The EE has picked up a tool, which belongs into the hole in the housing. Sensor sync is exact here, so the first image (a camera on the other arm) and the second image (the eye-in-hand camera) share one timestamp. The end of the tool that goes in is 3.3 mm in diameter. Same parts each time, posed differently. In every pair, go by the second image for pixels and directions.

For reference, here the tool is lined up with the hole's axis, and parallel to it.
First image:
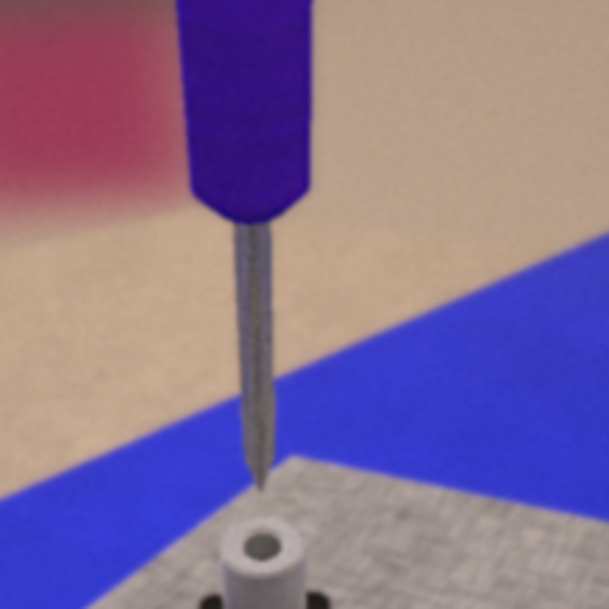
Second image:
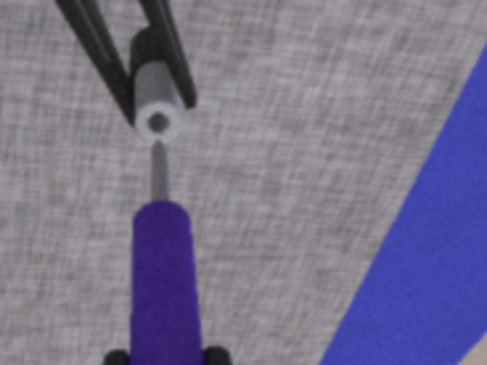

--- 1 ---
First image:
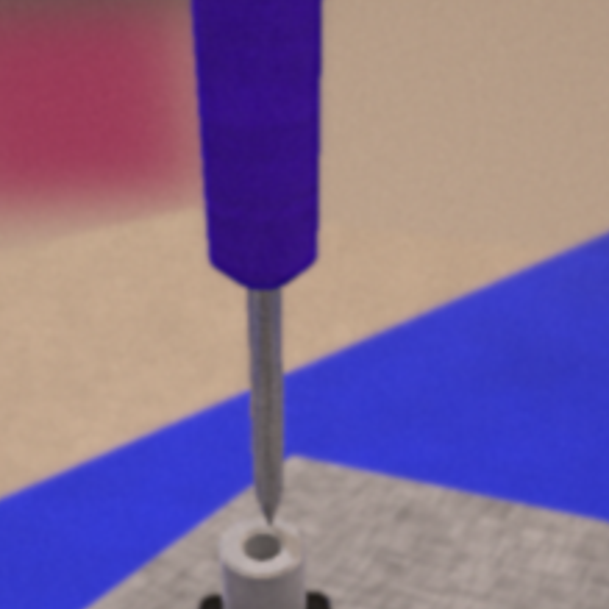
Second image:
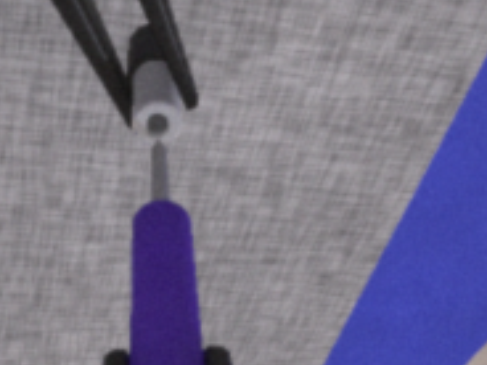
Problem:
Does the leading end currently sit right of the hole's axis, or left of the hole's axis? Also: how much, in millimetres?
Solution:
0 mm

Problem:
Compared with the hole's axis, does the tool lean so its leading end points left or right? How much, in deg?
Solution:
0°
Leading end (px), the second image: (158, 140)
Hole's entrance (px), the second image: (157, 125)
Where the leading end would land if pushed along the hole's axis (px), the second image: (158, 139)

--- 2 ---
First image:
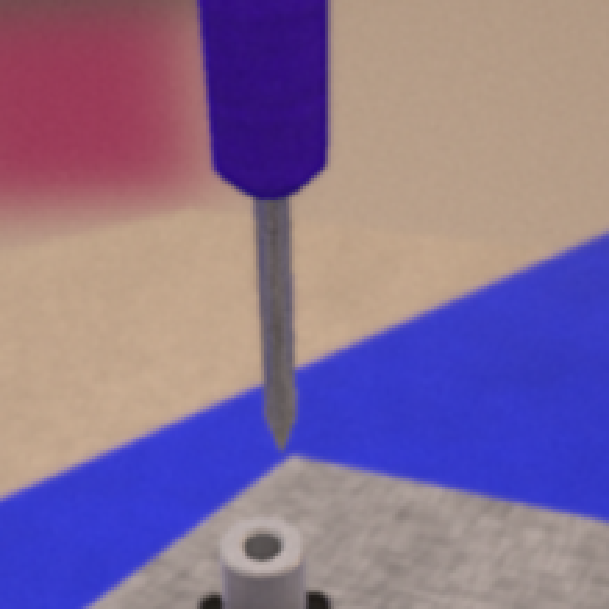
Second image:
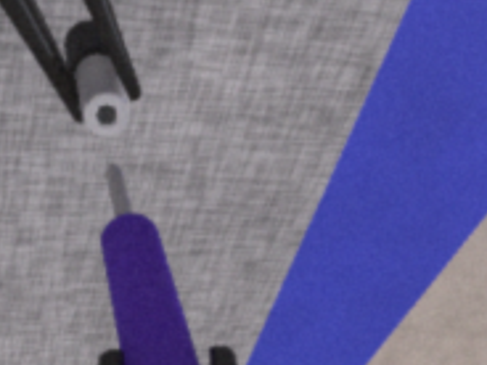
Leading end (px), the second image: (111, 163)
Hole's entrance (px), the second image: (106, 115)
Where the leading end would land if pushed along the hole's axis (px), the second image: (107, 146)

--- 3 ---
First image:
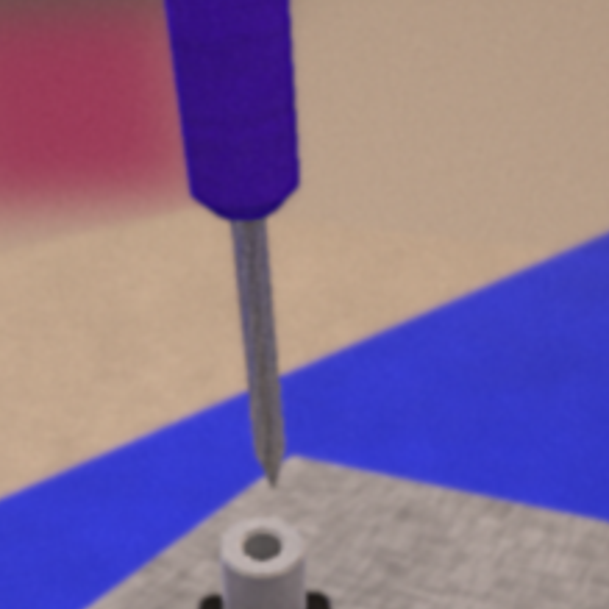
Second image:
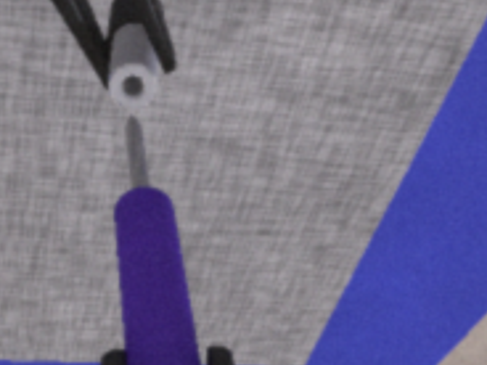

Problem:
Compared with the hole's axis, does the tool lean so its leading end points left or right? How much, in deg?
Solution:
Left, 5°
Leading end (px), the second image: (131, 115)
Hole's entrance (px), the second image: (132, 87)
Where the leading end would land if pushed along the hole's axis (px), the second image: (132, 104)
